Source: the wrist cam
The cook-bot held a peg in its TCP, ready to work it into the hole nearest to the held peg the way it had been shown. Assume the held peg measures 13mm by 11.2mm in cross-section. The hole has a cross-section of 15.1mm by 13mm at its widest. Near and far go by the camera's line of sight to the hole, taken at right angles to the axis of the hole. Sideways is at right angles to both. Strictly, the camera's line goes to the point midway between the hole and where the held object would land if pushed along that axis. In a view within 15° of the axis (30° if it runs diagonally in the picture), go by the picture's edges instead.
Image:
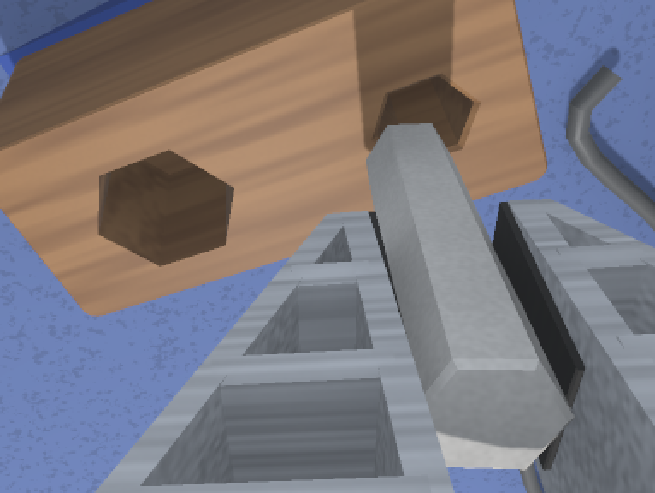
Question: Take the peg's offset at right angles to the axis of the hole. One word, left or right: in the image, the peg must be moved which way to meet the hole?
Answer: right

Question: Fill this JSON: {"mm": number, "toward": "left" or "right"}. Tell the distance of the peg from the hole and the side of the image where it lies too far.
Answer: {"mm": 4, "toward": "left"}

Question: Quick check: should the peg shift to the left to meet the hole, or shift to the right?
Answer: It should shift to the right.

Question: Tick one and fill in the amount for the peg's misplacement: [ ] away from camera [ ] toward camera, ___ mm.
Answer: Away from camera, 4 mm

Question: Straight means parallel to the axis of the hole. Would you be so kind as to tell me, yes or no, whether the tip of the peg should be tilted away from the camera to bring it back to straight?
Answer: No

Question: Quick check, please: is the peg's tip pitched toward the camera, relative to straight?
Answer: No

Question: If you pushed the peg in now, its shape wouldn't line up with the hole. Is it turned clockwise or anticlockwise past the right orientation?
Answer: It's turned clockwise past it.
